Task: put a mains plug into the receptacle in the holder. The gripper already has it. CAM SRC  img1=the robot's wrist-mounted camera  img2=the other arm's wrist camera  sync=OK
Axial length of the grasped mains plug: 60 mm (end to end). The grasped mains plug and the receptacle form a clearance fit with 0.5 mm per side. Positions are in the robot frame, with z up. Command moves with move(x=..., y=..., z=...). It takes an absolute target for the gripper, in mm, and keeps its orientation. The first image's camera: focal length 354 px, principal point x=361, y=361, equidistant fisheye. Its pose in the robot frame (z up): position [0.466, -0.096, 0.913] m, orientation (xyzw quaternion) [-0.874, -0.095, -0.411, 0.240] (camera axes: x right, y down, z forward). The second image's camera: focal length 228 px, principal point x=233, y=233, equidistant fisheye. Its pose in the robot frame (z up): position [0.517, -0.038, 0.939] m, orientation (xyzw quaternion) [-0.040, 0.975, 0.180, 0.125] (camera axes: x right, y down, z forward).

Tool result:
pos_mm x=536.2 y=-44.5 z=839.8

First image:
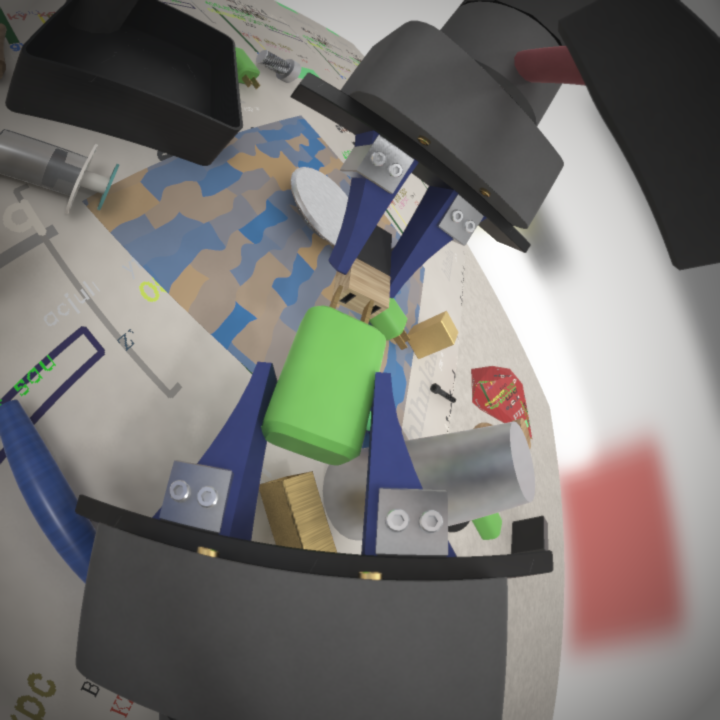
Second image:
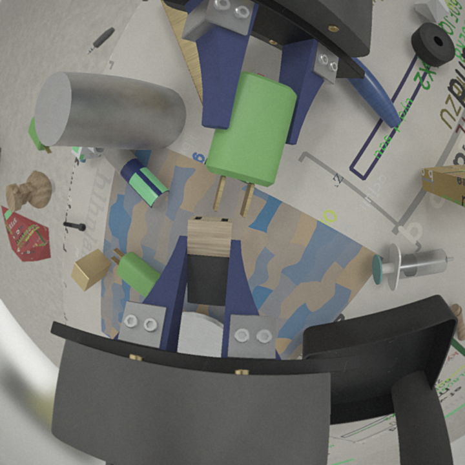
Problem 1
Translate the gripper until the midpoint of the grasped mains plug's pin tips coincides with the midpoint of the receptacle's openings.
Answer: move(x=546.2, y=-39.3, z=834.7)
